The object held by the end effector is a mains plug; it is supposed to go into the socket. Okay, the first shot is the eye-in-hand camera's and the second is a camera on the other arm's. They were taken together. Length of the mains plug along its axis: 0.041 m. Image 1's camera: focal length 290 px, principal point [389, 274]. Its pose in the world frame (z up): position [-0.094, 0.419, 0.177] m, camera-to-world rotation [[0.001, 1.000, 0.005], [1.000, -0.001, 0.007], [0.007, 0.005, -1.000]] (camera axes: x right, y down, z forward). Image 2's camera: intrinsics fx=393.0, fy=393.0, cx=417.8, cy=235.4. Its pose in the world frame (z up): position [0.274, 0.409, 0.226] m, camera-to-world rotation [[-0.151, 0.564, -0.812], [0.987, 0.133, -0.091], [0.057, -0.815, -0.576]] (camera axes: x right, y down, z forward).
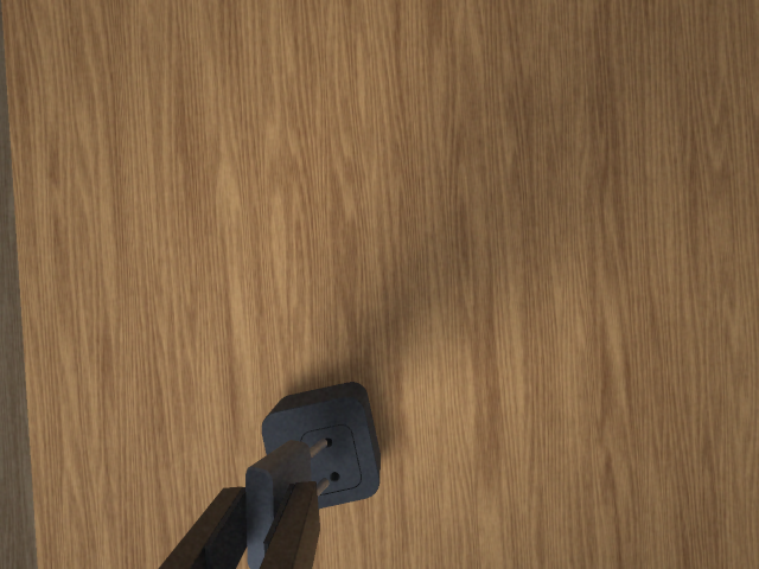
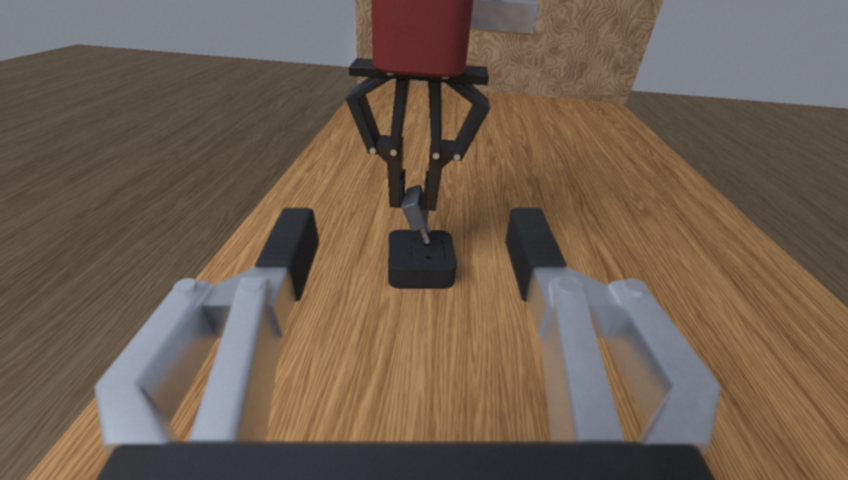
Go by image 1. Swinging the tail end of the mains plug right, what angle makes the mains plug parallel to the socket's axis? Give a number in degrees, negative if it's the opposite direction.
24
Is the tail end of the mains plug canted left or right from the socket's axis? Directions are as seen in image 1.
left
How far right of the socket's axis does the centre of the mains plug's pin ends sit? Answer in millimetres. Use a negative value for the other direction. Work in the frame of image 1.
-2.7
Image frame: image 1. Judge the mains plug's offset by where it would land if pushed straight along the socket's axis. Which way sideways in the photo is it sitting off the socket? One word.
left
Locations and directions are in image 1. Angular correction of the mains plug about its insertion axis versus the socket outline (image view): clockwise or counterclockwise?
counterclockwise
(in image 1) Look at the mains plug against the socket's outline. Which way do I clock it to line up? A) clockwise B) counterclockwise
B
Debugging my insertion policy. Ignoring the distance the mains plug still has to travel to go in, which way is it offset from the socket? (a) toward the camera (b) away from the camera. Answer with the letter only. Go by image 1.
a
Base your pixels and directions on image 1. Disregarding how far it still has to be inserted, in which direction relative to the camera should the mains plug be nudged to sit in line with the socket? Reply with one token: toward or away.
away
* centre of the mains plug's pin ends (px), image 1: [325, 461]
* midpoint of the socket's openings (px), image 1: [331, 459]
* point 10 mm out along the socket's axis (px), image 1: [327, 472]
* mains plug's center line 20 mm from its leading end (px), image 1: [297, 486]
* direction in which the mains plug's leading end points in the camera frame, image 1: [0.40, 0.04, 0.91]
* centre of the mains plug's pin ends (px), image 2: [428, 237]
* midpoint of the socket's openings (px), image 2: [427, 250]
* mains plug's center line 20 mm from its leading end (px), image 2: [420, 217]
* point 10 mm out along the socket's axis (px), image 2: [428, 240]
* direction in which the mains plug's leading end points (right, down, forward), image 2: [0.34, 0.82, 0.45]
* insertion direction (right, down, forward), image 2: [-0.06, 0.82, 0.58]
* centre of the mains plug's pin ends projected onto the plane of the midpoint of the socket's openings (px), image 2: [427, 246]
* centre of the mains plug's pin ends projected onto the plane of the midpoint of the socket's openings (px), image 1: [329, 449]
